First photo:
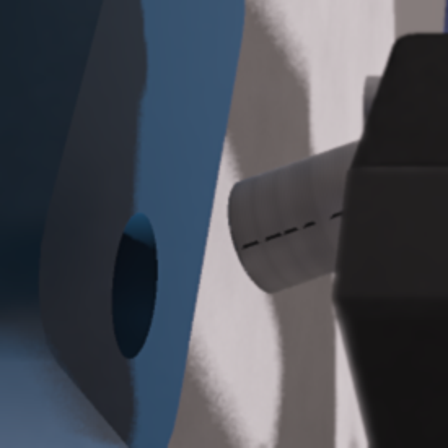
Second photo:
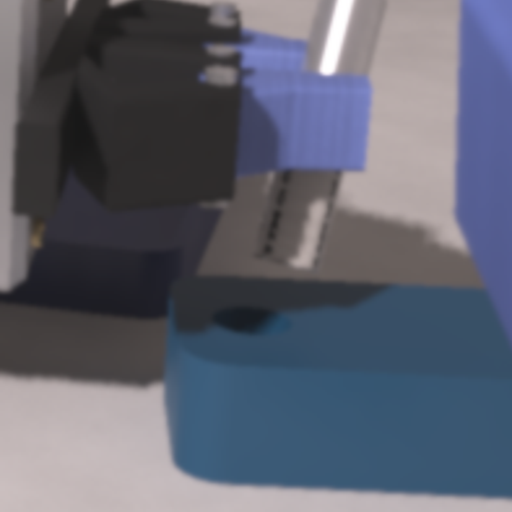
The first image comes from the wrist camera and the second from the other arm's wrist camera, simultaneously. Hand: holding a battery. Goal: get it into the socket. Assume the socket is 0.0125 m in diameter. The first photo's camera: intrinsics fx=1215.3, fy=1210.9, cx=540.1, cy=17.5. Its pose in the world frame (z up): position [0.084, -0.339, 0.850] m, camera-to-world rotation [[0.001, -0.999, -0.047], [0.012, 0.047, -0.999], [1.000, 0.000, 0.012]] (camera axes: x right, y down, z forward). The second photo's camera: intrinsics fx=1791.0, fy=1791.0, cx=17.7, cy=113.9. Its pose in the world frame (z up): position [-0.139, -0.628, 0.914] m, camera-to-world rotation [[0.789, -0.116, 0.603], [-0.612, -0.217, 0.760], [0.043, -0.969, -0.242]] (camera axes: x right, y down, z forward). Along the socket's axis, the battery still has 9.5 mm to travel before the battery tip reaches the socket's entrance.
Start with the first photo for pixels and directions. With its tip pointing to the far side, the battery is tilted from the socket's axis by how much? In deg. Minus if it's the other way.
10
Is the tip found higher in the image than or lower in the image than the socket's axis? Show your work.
Tip at (252, 238), socket at (136, 284)
Gap along the axis ≈ 9.5 mm
Pushed straight in, it lands at (145, 238)
Its miss has a component of 46.3 px toward the top of the picture
Scale that way ≈ 11.55 px/mm
Offset = 46.3 / 11.55 = 4.0 mm
So: Higher
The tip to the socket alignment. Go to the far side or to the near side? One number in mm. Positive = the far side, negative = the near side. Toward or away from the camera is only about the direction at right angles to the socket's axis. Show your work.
The first photo: tip at (252, 238), socket at (136, 284)
The second photo: tip at (285, 264), socket at (251, 320)
Let g be the gap along the axis, d the offset away from the first photo's camera, and s the offset downward in the first photo
s ≈ -4.0 mm
In the first photo it looks 9.6 mm out along the axis: 0.95 g + 0.3 d + 0.01 s = 9.6
In the second photo it looks 9.1 mm out along the axis: 0.94 g - 0.29 d - 0.18 s = 9.1
Solving: g = 9.5 mm, d = 2.0 mm
So: -2.0
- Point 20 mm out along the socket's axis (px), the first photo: (366, 284)
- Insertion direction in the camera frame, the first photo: [-1.00, 0.00, -0.01]
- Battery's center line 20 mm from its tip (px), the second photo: (317, 140)
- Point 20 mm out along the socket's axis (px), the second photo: (261, 198)
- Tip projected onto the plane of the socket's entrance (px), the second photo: (280, 322)
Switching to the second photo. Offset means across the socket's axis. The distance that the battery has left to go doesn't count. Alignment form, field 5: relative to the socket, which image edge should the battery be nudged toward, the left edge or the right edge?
Left edge
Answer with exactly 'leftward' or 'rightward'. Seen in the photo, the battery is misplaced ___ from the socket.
rightward
